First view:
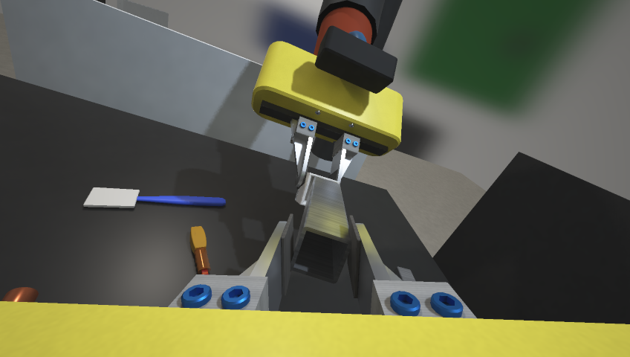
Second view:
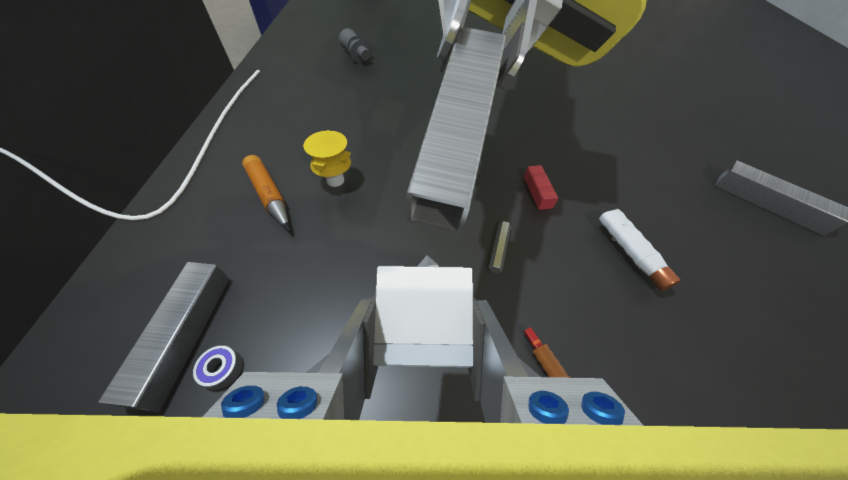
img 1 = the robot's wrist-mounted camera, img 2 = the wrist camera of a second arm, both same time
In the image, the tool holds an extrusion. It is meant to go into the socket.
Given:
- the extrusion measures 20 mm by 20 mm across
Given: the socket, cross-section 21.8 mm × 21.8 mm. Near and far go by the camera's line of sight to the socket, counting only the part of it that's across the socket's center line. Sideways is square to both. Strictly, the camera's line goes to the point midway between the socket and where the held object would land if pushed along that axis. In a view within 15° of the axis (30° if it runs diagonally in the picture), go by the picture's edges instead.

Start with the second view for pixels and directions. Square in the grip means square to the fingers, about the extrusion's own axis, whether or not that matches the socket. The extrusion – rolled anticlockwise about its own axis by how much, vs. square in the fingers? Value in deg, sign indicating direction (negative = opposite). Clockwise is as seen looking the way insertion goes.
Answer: -18
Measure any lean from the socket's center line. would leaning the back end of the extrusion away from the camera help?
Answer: no
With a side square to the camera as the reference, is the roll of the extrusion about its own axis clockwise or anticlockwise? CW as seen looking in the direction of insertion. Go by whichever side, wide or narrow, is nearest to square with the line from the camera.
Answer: Clockwise
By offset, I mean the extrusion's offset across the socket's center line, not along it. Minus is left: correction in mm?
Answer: -3 mm
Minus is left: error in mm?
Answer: 3 mm
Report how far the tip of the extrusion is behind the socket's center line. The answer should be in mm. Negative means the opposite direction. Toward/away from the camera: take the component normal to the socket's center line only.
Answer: -2
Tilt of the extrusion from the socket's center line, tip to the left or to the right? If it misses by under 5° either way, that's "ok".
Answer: Left
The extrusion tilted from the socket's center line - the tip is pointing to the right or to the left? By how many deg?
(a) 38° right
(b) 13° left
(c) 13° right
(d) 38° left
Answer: b
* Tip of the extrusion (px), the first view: (323, 192)
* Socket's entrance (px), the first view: (320, 193)
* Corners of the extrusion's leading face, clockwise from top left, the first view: (314, 176), (340, 184), (331, 209), (306, 200)
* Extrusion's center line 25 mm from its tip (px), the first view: (322, 204)
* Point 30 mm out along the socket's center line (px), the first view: (331, 198)
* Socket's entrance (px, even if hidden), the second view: (424, 270)
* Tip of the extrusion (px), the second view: (435, 214)
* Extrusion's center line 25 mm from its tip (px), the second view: (451, 156)
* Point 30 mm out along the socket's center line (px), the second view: (426, 182)
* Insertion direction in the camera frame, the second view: [-0.02, 0.99, -0.17]
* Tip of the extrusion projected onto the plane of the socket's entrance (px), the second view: (435, 270)
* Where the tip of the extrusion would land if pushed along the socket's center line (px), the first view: (317, 190)
